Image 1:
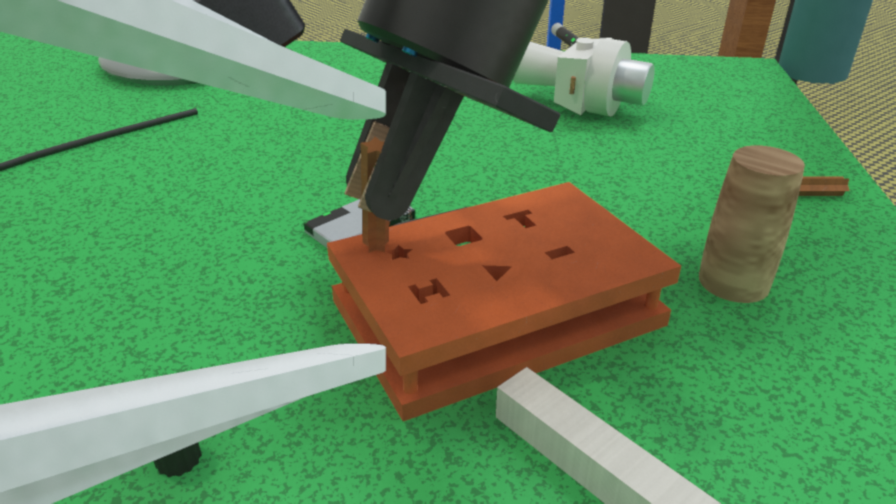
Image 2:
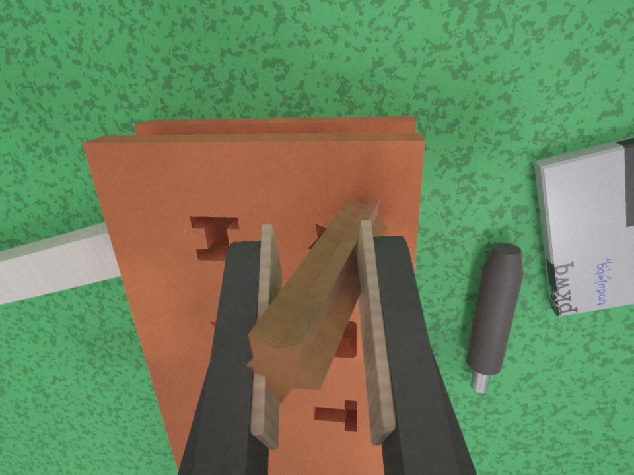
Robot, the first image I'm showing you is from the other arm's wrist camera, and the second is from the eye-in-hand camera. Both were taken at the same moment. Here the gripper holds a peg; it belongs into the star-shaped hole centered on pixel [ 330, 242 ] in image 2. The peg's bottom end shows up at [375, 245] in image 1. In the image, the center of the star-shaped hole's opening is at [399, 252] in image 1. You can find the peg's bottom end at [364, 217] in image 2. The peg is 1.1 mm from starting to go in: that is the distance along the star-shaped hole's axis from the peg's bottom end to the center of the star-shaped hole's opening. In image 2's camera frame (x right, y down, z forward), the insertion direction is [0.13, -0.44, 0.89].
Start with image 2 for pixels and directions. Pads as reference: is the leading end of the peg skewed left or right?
Right
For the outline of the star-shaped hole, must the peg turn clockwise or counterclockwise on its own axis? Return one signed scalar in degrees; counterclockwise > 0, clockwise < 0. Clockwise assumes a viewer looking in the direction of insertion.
0
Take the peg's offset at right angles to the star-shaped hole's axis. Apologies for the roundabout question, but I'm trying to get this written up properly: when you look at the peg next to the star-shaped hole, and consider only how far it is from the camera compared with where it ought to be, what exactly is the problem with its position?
It's too close to the camera
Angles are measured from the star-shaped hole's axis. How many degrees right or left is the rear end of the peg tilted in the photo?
10° left.
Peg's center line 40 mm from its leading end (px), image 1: [376, 161]
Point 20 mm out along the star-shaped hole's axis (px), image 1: [397, 207]
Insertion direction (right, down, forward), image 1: [0.00, 0.83, 0.56]
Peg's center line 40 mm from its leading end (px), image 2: [298, 332]
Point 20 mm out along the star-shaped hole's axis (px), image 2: [319, 291]
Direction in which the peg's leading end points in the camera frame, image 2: [0.31, -0.41, 0.86]
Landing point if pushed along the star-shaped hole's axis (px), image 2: [364, 215]
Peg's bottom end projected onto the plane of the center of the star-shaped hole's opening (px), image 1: [376, 247]
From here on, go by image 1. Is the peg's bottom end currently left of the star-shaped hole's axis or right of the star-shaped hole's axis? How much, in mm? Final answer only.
Left, 8.9 mm
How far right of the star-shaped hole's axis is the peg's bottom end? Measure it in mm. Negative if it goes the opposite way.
-8.9
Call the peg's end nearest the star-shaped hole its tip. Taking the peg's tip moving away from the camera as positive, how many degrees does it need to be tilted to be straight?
-10°
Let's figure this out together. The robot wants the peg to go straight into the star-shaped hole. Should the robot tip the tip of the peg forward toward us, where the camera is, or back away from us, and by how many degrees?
Forward toward us, 10 degrees.
